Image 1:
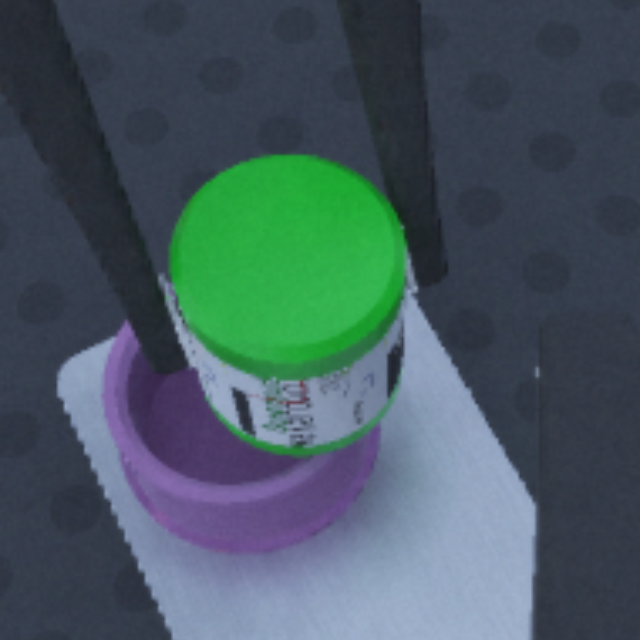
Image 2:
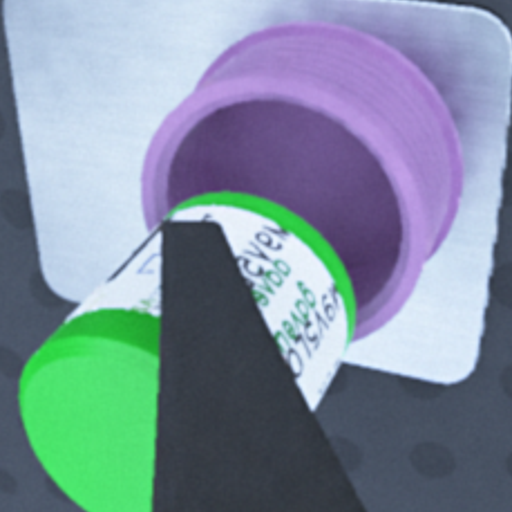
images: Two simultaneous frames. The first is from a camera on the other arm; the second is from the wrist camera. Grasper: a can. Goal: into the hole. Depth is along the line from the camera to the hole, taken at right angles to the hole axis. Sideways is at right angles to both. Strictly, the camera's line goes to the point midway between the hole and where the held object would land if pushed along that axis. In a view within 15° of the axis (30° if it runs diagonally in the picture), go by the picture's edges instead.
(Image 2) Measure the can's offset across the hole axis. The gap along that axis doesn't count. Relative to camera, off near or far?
Far
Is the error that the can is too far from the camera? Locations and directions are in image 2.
Yes
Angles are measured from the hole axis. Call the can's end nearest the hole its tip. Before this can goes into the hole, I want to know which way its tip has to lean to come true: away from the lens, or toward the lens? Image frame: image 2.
Away from the lens
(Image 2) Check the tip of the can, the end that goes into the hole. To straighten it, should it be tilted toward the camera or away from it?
Away from it
